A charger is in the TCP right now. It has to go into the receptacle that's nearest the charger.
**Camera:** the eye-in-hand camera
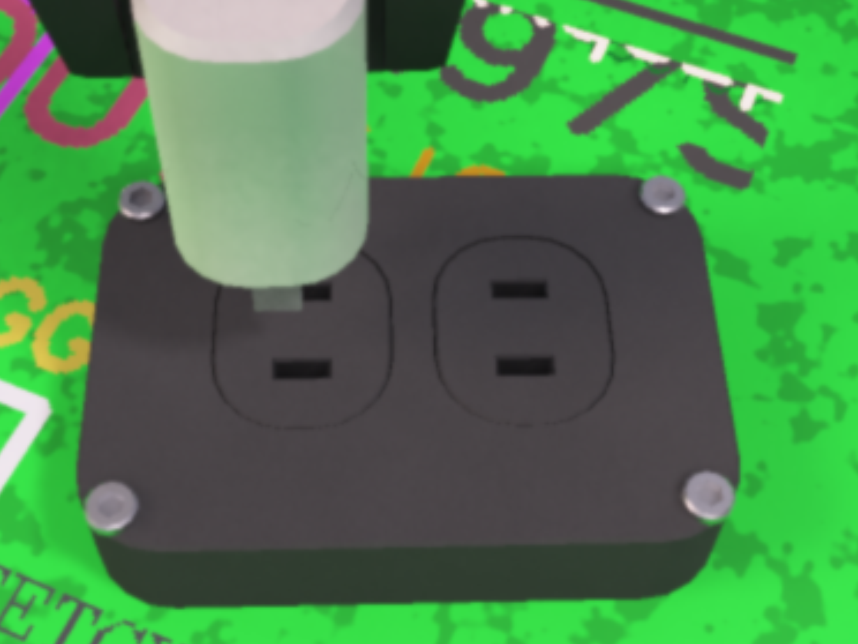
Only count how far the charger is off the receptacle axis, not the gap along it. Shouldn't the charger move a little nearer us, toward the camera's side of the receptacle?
Yes
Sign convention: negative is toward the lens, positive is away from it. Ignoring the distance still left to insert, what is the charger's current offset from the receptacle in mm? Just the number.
2.5
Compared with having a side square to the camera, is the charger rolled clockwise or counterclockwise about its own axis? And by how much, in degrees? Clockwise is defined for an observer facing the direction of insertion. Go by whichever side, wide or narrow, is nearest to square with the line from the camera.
5° clockwise
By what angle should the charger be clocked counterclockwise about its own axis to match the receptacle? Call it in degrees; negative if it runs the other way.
-1
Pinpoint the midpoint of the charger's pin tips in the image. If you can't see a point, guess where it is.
[279, 267]
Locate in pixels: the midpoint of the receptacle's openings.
[302, 329]
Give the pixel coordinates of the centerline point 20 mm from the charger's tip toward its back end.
[270, 177]
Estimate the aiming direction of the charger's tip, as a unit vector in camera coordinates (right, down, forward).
[-0.02, 0.60, 0.80]
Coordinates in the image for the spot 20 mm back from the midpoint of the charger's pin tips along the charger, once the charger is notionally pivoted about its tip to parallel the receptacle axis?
[270, 177]
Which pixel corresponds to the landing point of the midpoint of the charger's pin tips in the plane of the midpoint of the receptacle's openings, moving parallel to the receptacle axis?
[283, 316]
